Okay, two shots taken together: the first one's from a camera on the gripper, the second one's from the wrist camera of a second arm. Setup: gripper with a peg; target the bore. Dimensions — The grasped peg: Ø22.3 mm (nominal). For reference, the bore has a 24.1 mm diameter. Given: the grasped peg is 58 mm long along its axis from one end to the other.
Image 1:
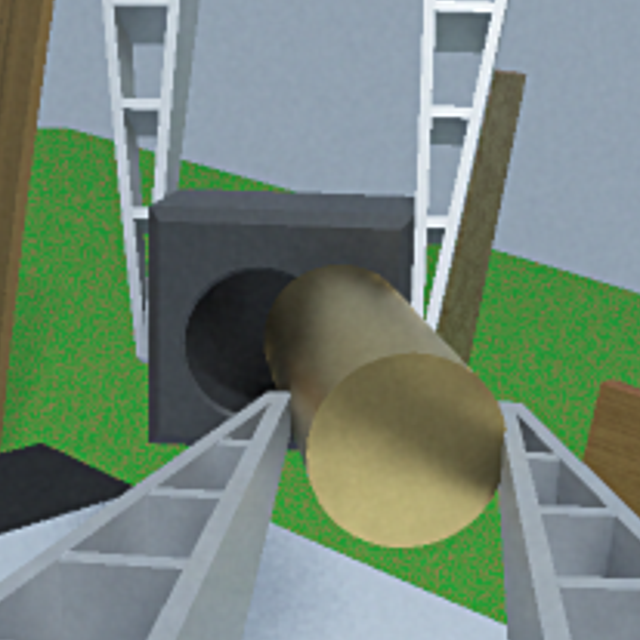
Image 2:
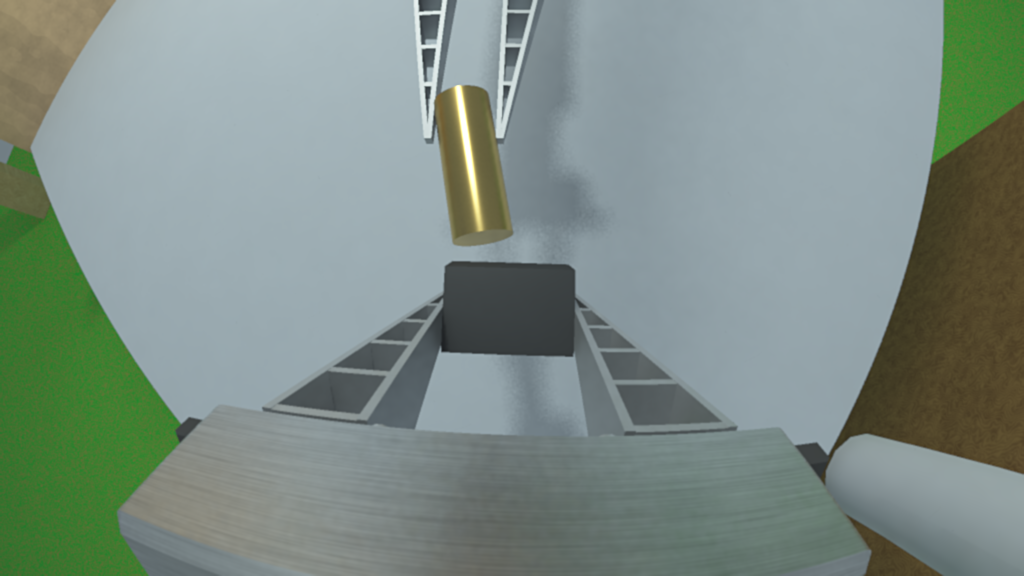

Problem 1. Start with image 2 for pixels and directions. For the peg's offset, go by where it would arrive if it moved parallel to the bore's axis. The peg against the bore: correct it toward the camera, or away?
away

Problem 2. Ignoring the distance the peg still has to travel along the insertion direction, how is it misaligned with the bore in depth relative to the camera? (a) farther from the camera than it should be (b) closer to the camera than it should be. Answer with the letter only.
b

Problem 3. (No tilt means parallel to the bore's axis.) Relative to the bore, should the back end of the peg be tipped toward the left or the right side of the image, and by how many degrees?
Toward the right side, 11 degrees

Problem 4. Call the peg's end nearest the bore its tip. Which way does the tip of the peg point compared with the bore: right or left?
Right

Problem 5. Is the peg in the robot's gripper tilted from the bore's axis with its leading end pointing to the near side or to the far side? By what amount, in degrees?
1 degree to the near side
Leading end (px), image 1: [338, 338]
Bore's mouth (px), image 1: [259, 346]
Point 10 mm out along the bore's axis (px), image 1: [250, 360]
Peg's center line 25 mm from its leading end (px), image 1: [363, 378]
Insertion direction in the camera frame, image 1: [0.05, -0.23, 0.97]
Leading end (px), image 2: [482, 238]
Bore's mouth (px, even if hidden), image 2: [518, 270]
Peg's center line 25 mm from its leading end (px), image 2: [472, 174]
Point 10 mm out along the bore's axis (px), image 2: [519, 244]
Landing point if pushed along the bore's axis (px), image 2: [481, 268]
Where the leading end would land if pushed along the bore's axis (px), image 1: [343, 323]
